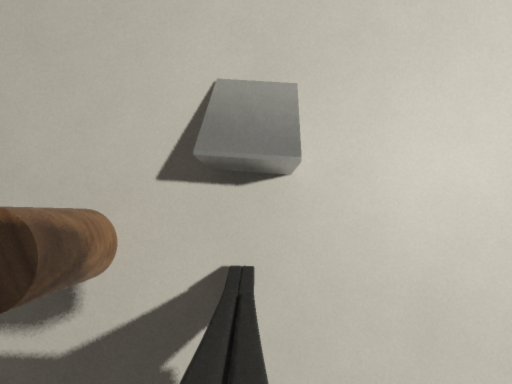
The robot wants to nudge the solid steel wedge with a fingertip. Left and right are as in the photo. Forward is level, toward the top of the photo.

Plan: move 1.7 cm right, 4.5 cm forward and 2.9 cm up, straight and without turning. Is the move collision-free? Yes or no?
Yes

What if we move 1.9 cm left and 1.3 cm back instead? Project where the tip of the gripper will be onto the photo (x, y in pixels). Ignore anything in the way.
(208, 305)
